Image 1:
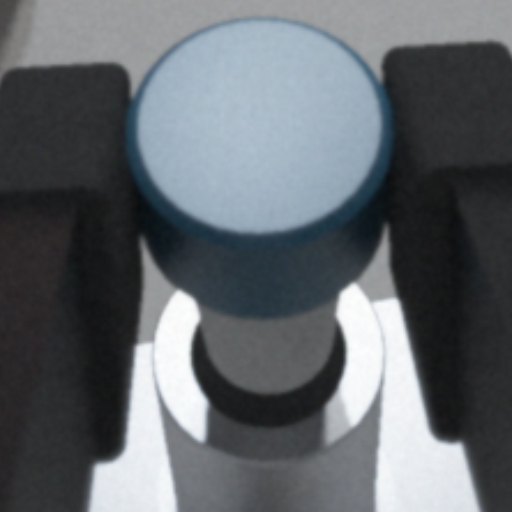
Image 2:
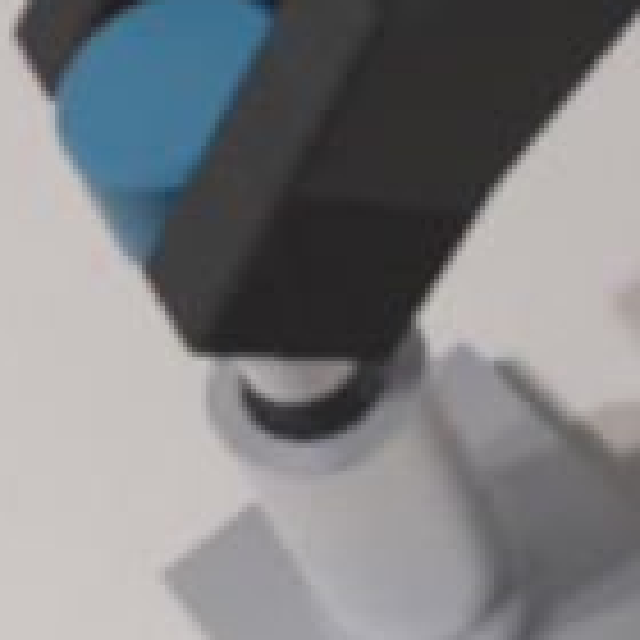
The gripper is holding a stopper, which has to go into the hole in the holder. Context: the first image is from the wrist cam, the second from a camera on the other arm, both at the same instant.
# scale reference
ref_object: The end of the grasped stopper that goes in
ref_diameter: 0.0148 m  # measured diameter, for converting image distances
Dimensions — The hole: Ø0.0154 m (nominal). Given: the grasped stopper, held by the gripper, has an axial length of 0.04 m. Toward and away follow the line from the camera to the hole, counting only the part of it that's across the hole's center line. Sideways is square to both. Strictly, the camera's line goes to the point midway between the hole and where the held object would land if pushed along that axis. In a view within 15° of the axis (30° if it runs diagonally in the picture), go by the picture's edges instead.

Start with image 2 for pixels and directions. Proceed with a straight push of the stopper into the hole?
Yes. It's lined up and straight, so push it straight in.
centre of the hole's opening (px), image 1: (268, 351)
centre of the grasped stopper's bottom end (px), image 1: (269, 333)
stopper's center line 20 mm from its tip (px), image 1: (264, 238)
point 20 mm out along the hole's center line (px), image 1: (263, 260)
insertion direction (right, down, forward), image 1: [0.03, 0.55, 0.84]
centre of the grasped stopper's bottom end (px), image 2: (301, 348)
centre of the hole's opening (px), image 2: (314, 373)
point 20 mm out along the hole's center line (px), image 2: (254, 255)
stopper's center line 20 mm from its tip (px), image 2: (240, 225)
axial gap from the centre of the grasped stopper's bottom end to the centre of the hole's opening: 4 mm
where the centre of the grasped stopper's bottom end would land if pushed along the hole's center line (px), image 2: (313, 372)
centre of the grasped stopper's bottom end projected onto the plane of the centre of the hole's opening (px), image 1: (270, 351)
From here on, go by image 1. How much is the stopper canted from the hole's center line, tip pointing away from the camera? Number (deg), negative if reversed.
0
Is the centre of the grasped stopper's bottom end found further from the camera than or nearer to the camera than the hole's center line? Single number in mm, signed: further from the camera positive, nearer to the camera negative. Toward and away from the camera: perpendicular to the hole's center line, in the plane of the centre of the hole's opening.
0
